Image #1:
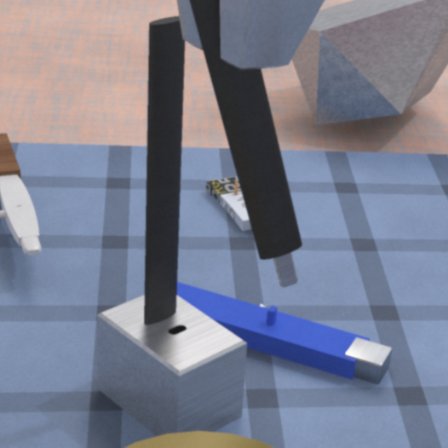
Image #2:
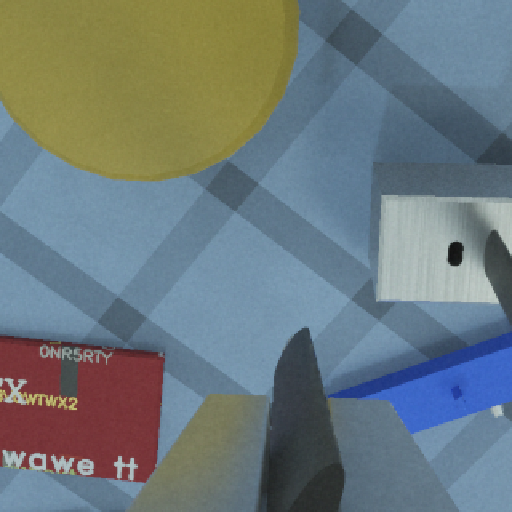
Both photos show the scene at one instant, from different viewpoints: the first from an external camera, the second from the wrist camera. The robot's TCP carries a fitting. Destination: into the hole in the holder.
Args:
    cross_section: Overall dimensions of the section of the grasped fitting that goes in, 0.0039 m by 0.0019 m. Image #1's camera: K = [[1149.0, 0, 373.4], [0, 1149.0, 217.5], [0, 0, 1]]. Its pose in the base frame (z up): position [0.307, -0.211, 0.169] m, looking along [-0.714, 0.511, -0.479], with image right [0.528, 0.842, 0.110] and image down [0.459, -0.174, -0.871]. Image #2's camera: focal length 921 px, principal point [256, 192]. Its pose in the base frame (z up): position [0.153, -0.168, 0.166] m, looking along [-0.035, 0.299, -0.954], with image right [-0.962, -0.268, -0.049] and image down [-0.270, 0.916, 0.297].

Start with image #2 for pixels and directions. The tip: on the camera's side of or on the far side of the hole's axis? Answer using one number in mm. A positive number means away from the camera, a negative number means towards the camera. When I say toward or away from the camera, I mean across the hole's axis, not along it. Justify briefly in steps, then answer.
Image #2: tip at [291, 347], hole at [455, 253]
Image #1: tip at [289, 282], hole at [177, 329]
Let g be the gap along the axis, d the offset away from image #2's camera, and s the offset to the right in image #2
s ≈ -27.6 mm
In image #2 it looks 3.5 mm out along the axis: 0.39 g + 0.9 d + 0.21 s = 3.5
In image #1 it looks 9.8 mm out along the axis: 0.82 g + 0.45 d + 0.35 s = 9.8
Solving: g = 23.7 mm, d = 0.1 mm
=> 0.1
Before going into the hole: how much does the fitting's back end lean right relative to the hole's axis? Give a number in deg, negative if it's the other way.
5
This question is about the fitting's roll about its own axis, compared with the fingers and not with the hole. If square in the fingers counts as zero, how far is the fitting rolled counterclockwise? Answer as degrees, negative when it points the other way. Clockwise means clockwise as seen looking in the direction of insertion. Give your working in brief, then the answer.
Across its tip, its midline runs from [285, 344] to [296, 350]
Square in the fingers, that would run from [284, 347] to [297, 347]
So it's rolled about 28° clockwise
=> -28
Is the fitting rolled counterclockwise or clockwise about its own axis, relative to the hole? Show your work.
Across its tip, its midline runs from [285, 344] to [296, 350]
Matched to the hole, that would run from [284, 347] to [297, 347]
So it's rolled about 28° clockwise
=> clockwise
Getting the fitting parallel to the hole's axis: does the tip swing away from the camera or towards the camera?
towards
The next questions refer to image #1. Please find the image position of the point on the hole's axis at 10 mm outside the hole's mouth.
[178, 291]
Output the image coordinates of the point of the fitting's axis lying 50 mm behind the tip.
[237, 80]
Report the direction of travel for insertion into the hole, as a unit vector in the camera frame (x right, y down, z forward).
[-0.11, 0.87, 0.48]
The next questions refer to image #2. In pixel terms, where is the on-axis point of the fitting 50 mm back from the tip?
[296, 423]
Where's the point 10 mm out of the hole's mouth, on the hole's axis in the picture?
[465, 277]
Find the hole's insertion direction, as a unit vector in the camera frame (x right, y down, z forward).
[0.05, -0.30, 0.95]
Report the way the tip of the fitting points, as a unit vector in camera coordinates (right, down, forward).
[0.03, 0.03, 1.00]
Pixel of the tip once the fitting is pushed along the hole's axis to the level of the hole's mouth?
[292, 283]
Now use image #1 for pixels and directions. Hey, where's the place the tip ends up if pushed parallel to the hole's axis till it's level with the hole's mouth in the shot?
[280, 376]
